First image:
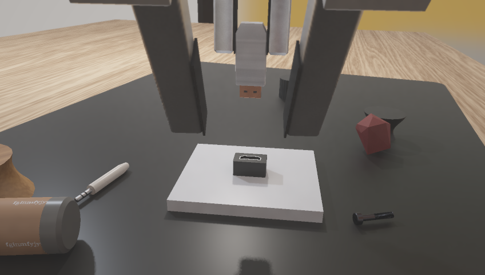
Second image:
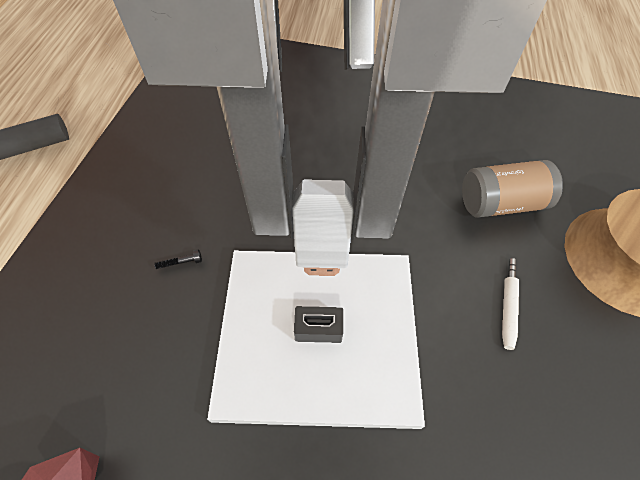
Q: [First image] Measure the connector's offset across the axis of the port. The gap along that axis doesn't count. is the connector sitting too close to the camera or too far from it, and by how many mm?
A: too close to the camera, 2 mm

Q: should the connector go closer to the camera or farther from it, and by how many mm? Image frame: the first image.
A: farther from the camera, 2 mm

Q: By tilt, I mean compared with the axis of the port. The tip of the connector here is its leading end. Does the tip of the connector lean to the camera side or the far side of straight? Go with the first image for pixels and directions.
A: It leans to the far side, by 4.5°.

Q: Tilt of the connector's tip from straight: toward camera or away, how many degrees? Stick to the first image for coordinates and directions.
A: Away, 4.5°

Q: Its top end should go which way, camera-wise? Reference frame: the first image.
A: Away from the camera.

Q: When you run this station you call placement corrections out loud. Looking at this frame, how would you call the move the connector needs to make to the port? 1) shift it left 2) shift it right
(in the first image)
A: 2
